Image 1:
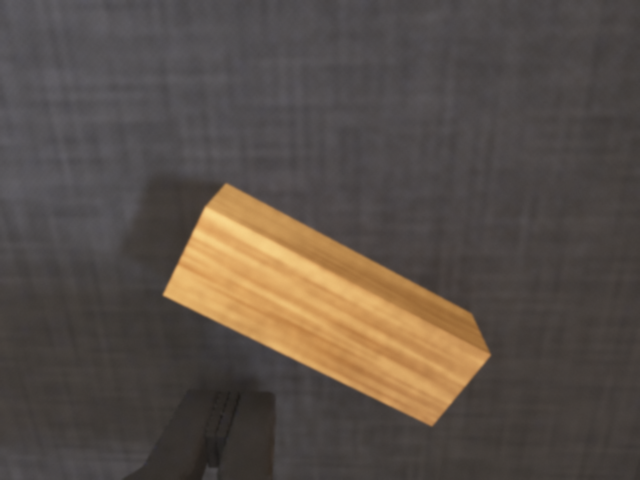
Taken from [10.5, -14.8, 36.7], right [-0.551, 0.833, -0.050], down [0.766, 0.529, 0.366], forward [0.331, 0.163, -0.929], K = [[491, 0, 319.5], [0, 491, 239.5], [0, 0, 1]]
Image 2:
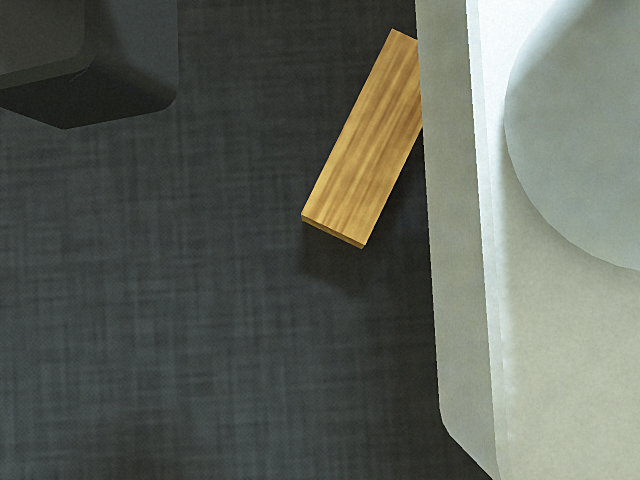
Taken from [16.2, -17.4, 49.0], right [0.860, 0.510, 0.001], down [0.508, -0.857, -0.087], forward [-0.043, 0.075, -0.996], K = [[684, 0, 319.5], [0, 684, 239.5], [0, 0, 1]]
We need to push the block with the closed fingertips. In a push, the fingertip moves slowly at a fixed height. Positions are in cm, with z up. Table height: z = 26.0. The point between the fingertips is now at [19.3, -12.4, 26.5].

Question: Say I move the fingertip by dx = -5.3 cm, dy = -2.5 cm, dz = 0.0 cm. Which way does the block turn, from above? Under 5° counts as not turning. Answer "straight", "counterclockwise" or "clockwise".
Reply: clockwise
